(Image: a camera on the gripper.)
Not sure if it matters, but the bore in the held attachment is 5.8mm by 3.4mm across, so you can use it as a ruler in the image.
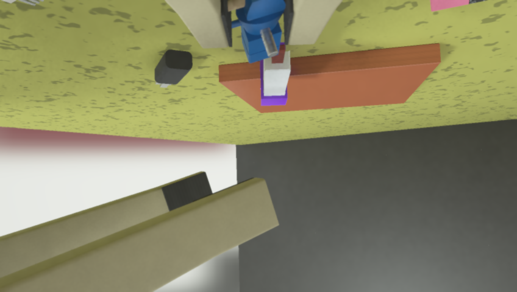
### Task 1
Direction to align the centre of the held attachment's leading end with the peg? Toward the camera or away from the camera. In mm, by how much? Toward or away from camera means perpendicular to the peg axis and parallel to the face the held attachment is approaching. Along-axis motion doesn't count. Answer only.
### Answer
away, 6.8 mm

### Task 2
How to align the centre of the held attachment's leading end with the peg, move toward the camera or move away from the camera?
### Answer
away

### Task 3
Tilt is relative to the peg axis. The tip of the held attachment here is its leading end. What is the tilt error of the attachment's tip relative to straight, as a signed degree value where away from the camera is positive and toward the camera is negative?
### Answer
-2.0°

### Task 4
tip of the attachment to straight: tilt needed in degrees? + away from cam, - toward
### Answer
+2.0°

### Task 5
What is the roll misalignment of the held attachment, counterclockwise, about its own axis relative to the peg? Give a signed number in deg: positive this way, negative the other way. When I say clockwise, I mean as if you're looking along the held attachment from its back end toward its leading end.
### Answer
16.1

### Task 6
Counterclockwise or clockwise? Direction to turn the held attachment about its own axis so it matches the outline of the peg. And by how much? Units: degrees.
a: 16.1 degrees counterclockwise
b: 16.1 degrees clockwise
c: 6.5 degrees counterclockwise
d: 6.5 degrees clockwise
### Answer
b

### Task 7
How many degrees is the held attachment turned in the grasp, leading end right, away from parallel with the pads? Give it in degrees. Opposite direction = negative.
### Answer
-1.2

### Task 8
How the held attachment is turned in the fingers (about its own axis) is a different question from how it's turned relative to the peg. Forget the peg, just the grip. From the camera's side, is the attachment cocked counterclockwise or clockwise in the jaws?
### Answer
counterclockwise

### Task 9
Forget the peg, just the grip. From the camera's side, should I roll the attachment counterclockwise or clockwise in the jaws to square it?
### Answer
clockwise

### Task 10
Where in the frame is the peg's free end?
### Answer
x=278, y=47

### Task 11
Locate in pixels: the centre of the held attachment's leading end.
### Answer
x=260, y=48

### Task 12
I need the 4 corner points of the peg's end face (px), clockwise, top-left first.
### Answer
x=273, y=45, x=284, y=45, x=284, y=49, x=273, y=50

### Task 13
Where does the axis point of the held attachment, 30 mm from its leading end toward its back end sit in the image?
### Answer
x=261, y=10

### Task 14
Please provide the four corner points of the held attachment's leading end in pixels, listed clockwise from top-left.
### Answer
x=241, y=41, x=271, y=32, x=278, y=54, x=249, y=64

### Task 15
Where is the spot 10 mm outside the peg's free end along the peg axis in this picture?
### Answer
x=279, y=39

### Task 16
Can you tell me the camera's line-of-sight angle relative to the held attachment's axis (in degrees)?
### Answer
21.3 degrees

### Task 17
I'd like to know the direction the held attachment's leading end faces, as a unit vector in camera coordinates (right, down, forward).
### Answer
[-0.01, 0.11, 0.99]

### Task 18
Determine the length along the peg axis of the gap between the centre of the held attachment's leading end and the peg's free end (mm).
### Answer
17.9 mm

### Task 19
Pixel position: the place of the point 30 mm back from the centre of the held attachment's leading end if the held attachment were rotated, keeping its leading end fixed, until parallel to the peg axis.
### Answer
x=259, y=13

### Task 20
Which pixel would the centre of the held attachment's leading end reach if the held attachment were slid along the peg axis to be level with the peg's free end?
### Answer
x=260, y=62
